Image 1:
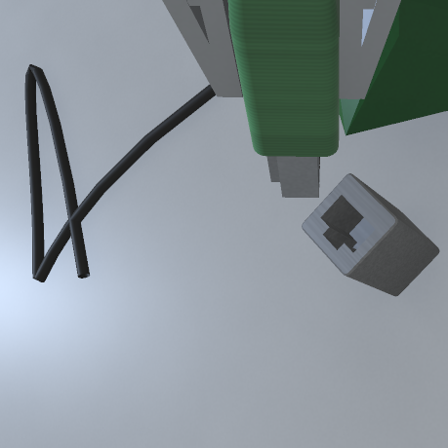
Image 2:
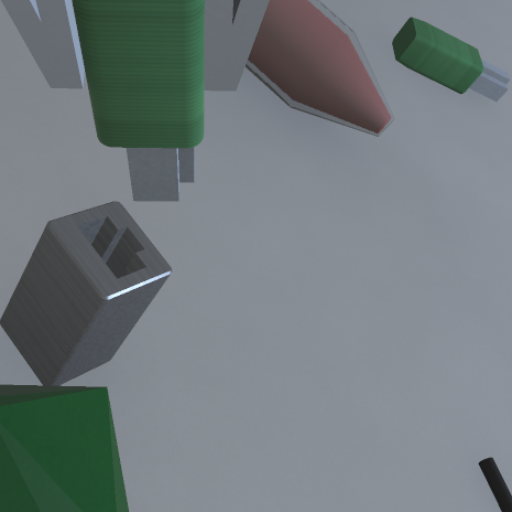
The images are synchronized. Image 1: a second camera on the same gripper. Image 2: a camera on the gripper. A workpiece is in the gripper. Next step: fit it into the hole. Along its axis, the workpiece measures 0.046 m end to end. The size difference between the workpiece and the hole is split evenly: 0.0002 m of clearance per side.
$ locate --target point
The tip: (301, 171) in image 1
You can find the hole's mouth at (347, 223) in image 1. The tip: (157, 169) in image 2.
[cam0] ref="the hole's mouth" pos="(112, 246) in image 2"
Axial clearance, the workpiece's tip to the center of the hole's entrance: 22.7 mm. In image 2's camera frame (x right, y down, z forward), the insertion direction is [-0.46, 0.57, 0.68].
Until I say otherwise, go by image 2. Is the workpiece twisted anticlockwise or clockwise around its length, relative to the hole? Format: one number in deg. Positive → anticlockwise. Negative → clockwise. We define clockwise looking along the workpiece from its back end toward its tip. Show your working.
Across its tip, its midline runs from (127, 168) to (187, 169)
Matched to the hole, that would run from (133, 184) to (181, 153)
So it's rolled about 39° clockwise
Final answer: -39
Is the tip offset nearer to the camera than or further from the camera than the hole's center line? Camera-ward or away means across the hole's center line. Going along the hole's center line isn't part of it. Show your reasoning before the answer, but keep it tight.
Image 2: tip at (157, 169), hole at (112, 246)
Image 1: tip at (301, 171), hole at (347, 223)
Let g be the gap along the axis, d the offset away from image 2's camera, and s the offset to the right in image 2
s ≈ 0.0 mm
In image 2 it looks 13.3 mm out along the axis: 0.71 g + 0.7 d = 13.3
In image 1 it looks -4.0 mm across the axis (down is positive): 0.96 d + 0.28 s = -4.0
Solving: g = 22.8 mm, d = -4.2 mm
Final answer: nearer
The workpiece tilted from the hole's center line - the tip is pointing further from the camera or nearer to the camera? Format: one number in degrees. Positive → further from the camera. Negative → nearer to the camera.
22
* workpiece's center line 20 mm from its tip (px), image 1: (295, 99)
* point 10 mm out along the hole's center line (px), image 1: (326, 211)
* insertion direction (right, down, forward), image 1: [0.41, 0.20, 0.89]
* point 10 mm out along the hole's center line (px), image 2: (134, 208)
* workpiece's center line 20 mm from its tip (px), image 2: (150, 77)
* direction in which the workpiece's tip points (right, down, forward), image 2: [-0.03, 0.44, 0.90]
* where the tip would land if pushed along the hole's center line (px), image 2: (103, 261)
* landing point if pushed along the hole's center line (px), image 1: (352, 205)
